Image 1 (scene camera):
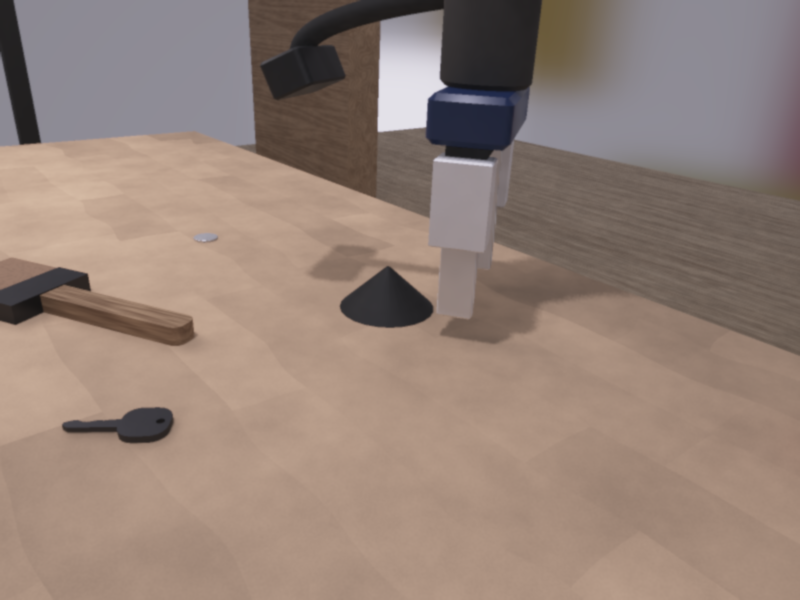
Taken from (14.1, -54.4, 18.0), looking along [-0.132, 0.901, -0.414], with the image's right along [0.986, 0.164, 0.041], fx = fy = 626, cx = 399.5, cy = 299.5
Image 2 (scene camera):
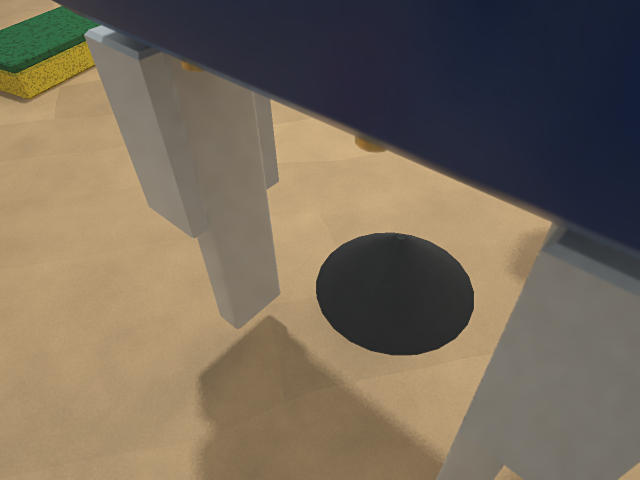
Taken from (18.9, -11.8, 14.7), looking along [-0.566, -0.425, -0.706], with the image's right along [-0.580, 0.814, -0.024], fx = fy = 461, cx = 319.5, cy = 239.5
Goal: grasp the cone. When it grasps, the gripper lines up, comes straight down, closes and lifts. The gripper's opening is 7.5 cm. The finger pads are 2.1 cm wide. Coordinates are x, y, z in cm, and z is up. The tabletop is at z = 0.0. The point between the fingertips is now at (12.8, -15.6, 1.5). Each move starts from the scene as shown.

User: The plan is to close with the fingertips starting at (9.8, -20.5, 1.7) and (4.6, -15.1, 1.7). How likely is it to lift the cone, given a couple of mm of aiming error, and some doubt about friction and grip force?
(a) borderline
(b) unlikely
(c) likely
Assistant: b

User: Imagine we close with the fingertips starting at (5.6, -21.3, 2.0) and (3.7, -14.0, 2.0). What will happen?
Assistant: The fingers miss it, and close on air.
